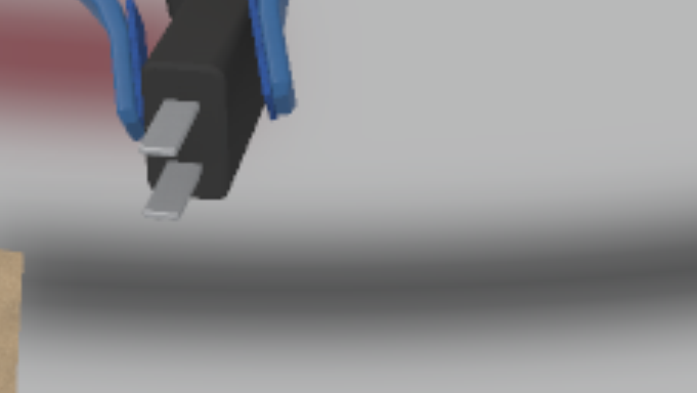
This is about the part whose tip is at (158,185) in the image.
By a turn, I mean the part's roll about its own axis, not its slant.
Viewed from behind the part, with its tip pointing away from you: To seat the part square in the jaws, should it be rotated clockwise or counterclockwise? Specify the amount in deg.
9° clockwise
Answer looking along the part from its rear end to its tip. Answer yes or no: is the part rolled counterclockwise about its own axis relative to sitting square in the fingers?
yes
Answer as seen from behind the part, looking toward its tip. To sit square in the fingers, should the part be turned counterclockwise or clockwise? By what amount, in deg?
9° clockwise
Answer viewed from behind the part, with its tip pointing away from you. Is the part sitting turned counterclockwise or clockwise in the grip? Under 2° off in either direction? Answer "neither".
counterclockwise
